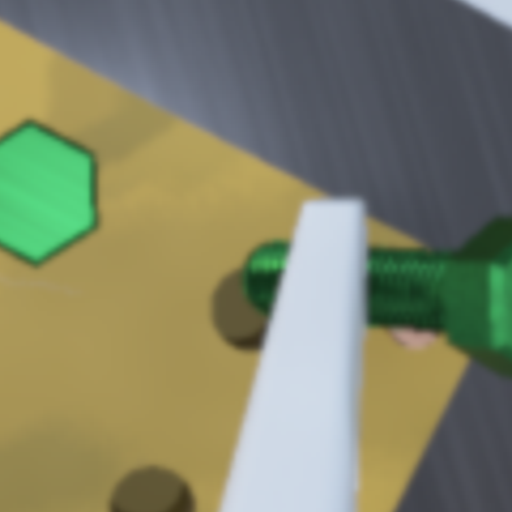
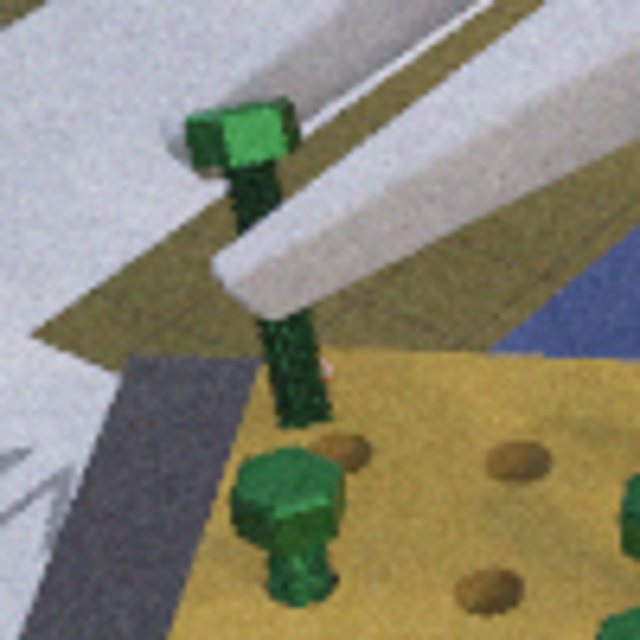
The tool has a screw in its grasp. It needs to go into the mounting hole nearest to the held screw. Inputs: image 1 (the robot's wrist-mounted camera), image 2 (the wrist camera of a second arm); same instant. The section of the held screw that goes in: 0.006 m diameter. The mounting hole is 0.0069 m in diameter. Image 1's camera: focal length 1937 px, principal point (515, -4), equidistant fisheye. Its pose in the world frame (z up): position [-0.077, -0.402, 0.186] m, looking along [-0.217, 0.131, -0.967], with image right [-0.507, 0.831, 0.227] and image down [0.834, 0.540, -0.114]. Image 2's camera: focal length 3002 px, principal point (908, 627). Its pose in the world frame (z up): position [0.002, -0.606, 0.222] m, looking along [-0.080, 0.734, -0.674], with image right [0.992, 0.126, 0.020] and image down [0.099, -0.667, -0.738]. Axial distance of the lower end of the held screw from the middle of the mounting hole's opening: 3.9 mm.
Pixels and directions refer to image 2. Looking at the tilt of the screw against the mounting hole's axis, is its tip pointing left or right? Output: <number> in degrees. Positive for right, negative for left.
4

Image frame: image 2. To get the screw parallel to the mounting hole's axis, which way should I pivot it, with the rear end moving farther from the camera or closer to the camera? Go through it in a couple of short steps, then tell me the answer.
If it were straight, the screw would be seen about 52° from end-on
It's seen about 81° from end-on
Its rear end leans 81 - 52 = 29° farther from the camera, so its tip points closer to the camera
So: closer

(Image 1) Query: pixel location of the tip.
(271, 278)

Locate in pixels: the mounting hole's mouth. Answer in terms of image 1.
(254, 309)

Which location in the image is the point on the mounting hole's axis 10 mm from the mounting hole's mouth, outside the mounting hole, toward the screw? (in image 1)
(266, 315)

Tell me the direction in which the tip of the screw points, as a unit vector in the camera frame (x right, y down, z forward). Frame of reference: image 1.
[-0.67, 0.07, 0.74]

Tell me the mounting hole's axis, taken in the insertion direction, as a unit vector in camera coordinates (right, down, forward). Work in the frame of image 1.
[-0.23, 0.11, 0.97]

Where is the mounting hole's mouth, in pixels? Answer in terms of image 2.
(339, 454)

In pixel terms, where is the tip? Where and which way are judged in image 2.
(306, 423)

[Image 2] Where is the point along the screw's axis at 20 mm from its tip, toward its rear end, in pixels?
(261, 220)

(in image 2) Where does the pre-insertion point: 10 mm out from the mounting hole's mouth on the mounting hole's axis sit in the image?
(328, 372)

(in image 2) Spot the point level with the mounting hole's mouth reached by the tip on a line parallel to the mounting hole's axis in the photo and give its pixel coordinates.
(311, 454)

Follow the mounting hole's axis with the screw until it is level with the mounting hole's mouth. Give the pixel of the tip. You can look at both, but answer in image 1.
(266, 276)

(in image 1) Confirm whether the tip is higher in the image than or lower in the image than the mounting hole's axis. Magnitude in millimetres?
2.5 mm higher

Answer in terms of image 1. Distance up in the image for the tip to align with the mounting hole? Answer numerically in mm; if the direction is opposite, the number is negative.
-2.5
